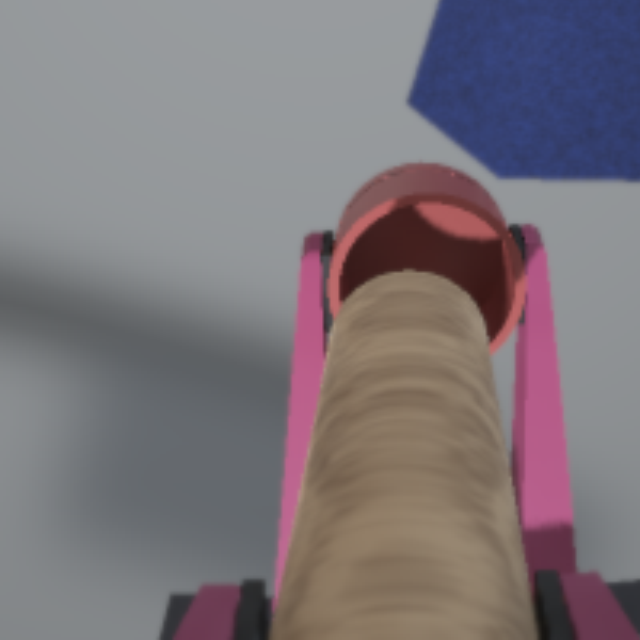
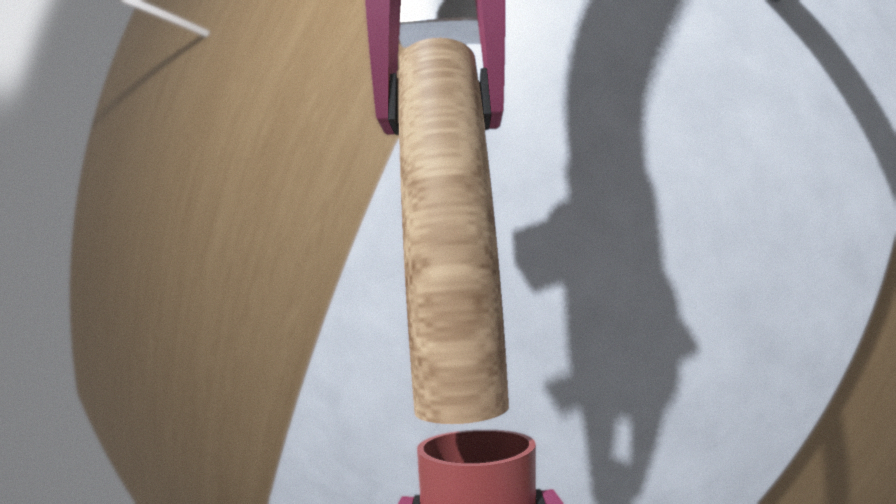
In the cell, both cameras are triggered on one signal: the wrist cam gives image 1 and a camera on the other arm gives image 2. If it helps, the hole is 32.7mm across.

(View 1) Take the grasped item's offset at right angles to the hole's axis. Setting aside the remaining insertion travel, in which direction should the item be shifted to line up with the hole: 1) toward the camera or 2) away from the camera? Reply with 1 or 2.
1
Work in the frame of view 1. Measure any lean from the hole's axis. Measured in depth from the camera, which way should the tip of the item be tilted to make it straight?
Away from the camera
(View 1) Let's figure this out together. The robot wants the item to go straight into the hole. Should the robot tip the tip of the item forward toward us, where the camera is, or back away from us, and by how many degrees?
Back away from us, 3 degrees.
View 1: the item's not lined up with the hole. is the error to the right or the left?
to the left
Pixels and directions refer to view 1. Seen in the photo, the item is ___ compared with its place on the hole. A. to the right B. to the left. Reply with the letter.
B
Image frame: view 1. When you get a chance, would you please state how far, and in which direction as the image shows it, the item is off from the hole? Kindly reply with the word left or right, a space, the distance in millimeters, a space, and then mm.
left 4.3 mm
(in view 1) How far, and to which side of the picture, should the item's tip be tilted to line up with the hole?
2° to the left
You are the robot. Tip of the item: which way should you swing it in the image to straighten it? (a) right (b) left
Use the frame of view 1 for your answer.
b
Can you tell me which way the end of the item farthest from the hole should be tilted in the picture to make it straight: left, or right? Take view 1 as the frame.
Right
